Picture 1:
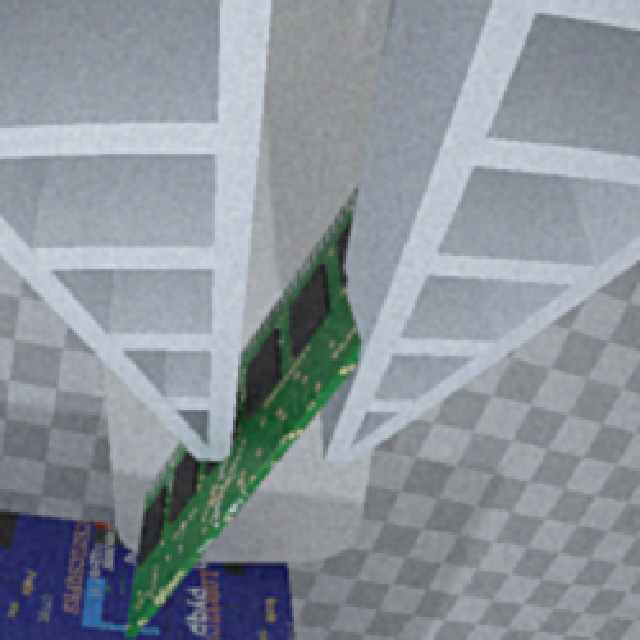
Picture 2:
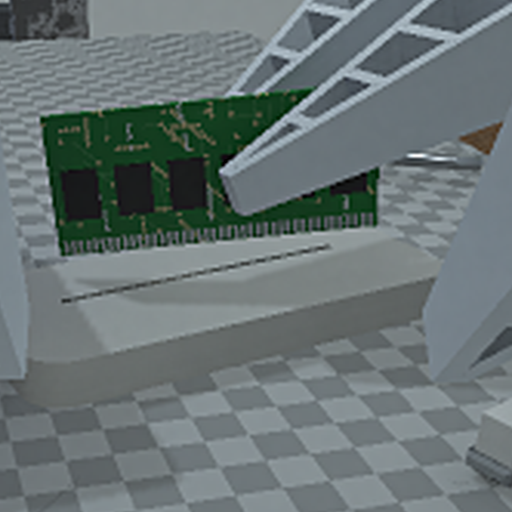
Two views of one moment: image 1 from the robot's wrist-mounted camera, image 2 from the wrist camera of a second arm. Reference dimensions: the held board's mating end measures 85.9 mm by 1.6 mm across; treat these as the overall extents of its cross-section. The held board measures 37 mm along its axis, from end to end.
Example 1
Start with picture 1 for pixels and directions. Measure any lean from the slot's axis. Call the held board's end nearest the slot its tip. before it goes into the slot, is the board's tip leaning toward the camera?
yes

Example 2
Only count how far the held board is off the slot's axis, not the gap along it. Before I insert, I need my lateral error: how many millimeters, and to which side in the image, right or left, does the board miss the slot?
4.0 mm, right

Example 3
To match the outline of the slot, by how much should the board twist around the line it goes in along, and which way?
Anticlockwise, 27°.

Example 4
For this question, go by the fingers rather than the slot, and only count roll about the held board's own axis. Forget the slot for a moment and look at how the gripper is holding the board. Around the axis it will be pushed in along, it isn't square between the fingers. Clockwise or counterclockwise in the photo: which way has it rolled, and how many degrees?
clockwise, 27 degrees

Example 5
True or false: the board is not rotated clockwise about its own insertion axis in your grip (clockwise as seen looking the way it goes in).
False

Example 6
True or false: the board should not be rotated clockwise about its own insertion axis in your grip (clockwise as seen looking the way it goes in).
True

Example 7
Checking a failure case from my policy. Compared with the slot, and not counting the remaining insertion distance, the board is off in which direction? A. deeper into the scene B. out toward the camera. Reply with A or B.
B

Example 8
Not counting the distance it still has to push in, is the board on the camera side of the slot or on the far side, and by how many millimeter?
On the camera side, 1.2 mm.

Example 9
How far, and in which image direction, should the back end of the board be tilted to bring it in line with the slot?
4° to the right
